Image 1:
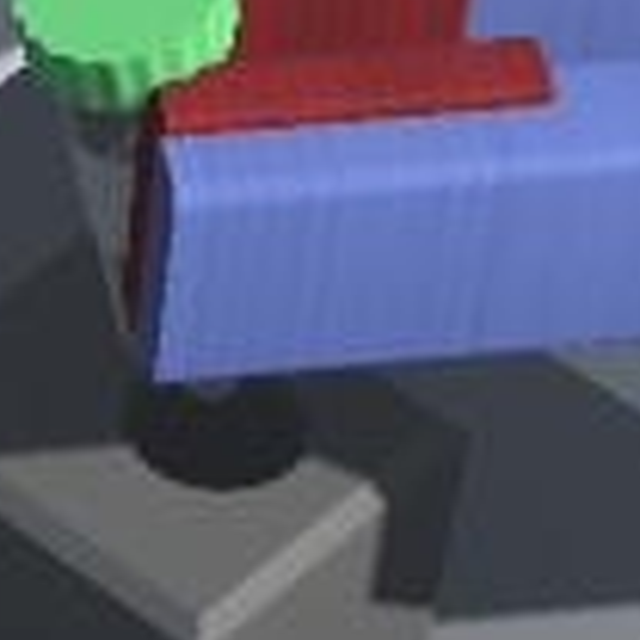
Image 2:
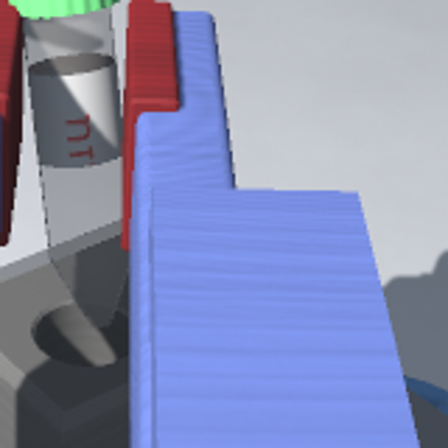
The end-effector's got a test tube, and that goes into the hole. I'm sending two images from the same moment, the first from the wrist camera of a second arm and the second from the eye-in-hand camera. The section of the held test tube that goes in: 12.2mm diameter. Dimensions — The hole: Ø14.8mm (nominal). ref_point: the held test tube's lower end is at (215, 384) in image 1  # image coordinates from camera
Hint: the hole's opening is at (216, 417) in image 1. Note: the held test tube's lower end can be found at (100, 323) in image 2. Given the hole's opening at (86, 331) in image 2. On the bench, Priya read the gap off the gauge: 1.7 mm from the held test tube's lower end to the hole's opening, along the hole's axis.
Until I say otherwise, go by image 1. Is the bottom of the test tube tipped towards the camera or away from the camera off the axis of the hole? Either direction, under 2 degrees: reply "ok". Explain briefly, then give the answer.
Bottom at (215, 384)
30 mm back along its center line: (163, 163)
If it were straight, that would be at (254, 102)
The difference has a component of 58.0 px towards the camera
At about 9.31 px/mm, that's 58.0 / 9.31 = 6.2 mm
Its top leans asin(6.2 / 30) = 12° that way, so its bottom points away from the camera
Answer: away
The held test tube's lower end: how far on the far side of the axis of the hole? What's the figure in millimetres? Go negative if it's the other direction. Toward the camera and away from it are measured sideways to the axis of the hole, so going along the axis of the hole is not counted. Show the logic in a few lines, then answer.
Image 1: bottom at (215, 384), hole at (216, 417)
Image 2: bottom at (100, 323), hole at (86, 331)
Let g be the gap along the axis, d the offset away from image 1's camera, and s the offset to the right in image 1
s ≈ -0.4 mm
In image 1 it looks 2.6 mm out along the axis: 0.69 g + 0.72 d = 2.6
In image 2 it looks 1.2 mm out along the axis: 0.78 g - 0.18 d - 0.6 s = 1.2
Solving: g = 1.7 mm, d = 2.0 mm
Answer: 2.0
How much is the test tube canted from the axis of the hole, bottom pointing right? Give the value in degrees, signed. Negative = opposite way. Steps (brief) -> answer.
Bottom at (215, 384)
30 mm back along its center line: (163, 163)
If it were straight, that would be at (254, 102)
The difference has a component of 81.6 px left
At about 13.65 px/mm, that's 81.6 / 13.65 = 6.0 mm
Its top leans asin(6.0 / 30) = 12° that way, so its bottom points right
Answer: 12
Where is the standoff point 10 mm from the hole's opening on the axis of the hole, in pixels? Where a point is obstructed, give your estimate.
(228, 328)
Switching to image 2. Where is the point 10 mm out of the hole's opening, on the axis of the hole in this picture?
(88, 276)
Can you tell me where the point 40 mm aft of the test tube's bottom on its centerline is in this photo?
(70, 53)
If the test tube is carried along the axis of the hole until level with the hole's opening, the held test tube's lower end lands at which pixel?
(99, 332)
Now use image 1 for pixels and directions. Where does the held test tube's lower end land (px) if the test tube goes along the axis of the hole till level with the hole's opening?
(213, 399)
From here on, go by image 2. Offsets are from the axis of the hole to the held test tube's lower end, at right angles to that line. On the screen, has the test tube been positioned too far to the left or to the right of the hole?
It has been positioned too far to the right.
